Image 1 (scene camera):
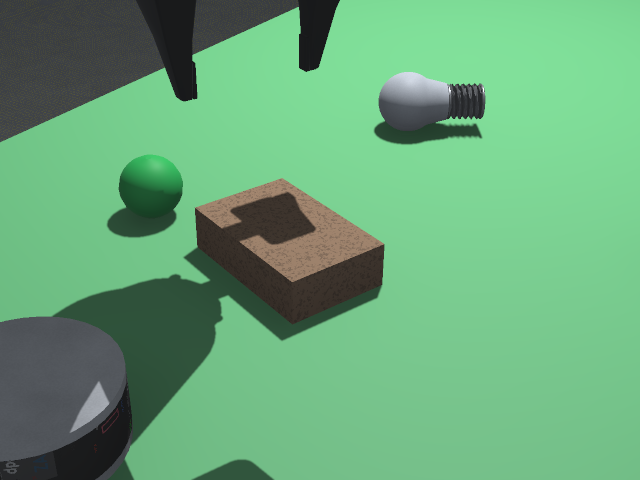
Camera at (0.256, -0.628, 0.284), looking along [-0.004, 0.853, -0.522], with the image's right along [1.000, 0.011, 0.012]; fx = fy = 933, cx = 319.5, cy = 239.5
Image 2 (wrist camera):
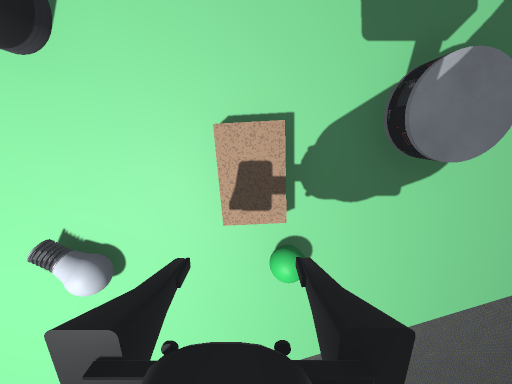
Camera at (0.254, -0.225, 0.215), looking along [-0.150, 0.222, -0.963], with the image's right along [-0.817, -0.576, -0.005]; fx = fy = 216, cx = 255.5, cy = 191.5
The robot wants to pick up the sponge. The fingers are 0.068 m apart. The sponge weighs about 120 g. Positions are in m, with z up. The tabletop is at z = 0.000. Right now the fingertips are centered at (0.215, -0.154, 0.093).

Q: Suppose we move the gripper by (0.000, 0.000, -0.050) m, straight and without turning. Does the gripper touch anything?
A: No

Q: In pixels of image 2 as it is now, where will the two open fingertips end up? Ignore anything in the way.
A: (207, 229) and (285, 228)
